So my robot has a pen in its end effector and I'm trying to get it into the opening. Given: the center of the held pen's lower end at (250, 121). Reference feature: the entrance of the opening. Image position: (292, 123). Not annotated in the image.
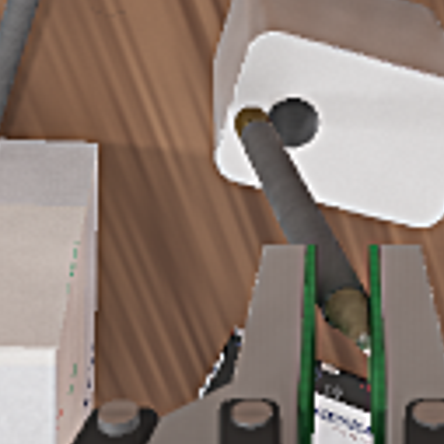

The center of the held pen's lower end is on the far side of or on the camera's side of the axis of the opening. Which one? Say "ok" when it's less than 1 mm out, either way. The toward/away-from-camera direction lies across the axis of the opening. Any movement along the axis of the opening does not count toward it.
Camera's side
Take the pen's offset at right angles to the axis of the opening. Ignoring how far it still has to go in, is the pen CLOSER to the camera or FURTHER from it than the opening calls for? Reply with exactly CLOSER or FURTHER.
CLOSER
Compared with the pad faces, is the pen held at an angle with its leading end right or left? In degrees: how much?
Left, 14°
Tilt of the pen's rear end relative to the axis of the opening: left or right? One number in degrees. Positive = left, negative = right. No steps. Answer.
-8
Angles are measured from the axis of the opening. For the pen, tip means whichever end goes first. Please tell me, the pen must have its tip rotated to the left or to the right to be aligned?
To the right.
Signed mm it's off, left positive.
9 mm
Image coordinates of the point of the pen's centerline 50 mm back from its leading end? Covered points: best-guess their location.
(301, 221)
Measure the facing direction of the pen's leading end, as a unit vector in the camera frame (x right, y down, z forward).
[-0.24, -0.33, 0.91]
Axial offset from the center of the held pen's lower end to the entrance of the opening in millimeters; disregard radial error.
8 mm
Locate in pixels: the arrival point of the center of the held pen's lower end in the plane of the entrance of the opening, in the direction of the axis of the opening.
(249, 107)
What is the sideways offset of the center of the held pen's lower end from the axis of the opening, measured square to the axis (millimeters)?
10 mm
